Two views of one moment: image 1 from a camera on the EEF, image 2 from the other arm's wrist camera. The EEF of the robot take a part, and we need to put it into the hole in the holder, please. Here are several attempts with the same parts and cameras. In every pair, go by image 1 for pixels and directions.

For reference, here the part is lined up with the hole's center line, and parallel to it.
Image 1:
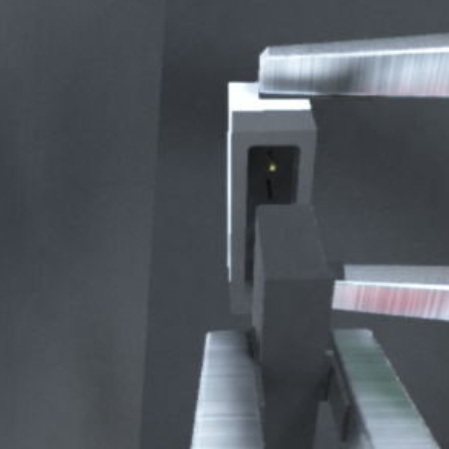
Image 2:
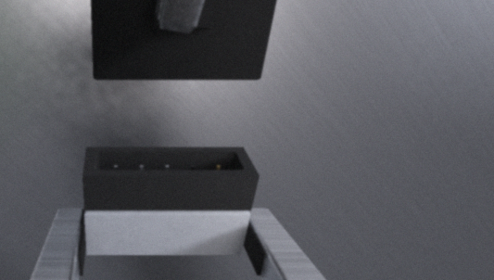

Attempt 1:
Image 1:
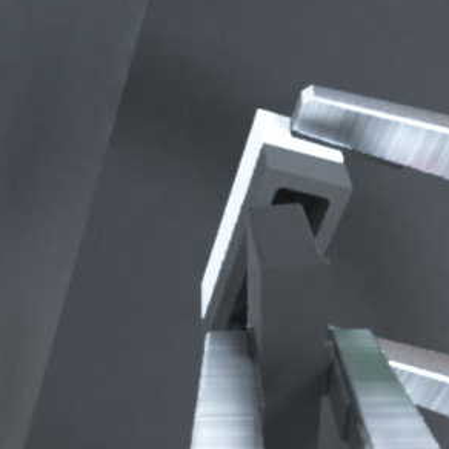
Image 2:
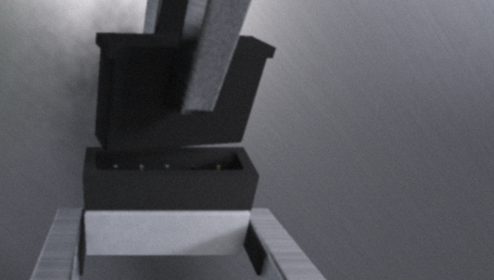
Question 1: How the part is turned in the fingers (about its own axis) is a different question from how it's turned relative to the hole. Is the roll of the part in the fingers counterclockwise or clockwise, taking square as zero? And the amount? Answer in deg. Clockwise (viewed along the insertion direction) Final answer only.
2° counterclockwise
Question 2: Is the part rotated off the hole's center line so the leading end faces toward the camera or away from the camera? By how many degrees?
4° away
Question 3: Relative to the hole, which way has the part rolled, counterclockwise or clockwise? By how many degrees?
18° counterclockwise
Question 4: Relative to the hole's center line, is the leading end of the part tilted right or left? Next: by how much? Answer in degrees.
3° left
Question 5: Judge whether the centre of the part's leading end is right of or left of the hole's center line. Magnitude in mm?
0.0 mm
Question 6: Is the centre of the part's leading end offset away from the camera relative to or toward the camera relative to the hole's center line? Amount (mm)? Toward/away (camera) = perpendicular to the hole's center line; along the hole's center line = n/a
0.0 mm
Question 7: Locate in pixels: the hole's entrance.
(270, 278)

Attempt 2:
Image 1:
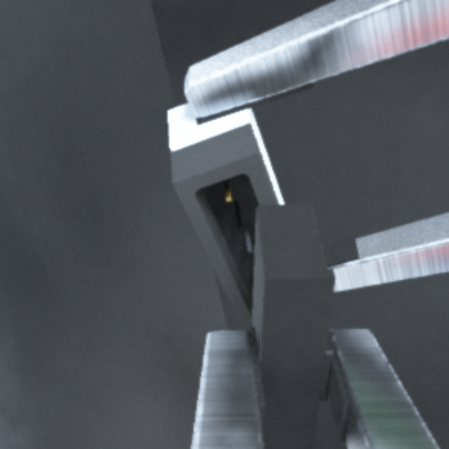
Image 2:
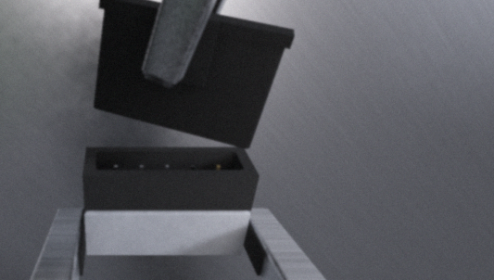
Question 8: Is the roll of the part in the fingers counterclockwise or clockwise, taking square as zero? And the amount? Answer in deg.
0°
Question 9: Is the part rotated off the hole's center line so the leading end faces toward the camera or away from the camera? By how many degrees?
8° away
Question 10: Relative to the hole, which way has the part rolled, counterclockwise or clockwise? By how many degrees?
20° clockwise
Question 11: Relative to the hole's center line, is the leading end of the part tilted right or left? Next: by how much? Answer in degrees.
2° right
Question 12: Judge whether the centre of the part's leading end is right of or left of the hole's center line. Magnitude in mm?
3.4 mm right
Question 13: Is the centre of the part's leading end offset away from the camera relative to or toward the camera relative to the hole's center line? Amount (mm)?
0.3 mm toward
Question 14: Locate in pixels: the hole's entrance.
(251, 256)

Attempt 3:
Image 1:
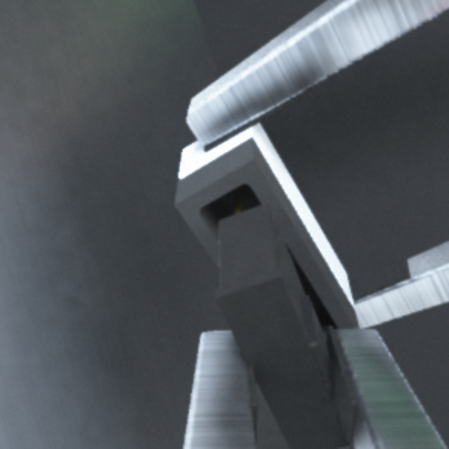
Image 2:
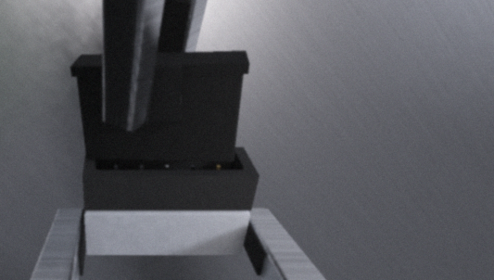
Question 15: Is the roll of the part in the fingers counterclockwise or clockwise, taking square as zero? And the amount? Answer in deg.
21° counterclockwise
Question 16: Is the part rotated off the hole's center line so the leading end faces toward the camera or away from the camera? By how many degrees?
3° toward
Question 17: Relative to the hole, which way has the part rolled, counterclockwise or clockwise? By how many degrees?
10° clockwise
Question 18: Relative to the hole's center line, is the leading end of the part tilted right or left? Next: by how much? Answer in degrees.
2° left
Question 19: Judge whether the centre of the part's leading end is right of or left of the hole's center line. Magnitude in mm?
0.2 mm right
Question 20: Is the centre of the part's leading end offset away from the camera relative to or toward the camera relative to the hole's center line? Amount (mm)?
2.1 mm away
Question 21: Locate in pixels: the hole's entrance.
(274, 277)
